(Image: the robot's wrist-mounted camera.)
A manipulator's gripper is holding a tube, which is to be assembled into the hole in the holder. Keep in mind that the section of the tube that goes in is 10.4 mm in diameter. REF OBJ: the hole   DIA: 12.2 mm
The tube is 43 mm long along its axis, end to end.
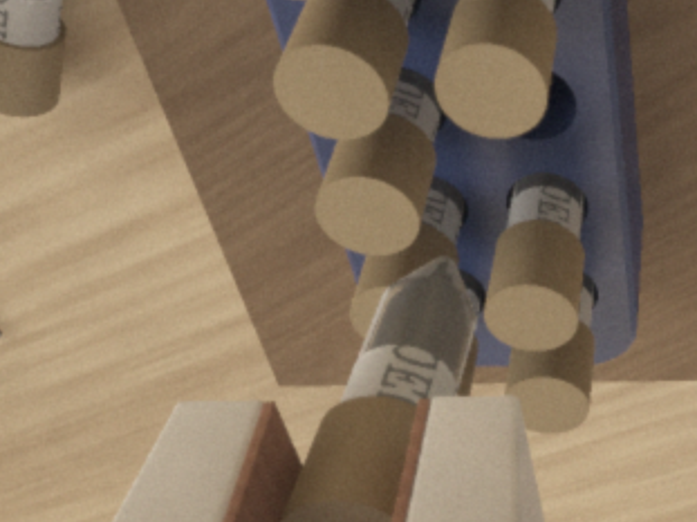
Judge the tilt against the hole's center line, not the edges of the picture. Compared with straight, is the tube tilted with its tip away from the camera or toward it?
It's tilted with its tip away from the camera.
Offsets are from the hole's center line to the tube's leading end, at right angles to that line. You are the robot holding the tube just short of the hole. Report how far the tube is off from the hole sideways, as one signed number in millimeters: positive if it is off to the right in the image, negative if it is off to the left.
-7 mm
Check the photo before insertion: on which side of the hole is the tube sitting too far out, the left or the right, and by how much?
The left, 7 mm
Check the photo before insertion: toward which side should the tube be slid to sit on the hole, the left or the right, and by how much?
The right, 7 mm
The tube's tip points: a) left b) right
b
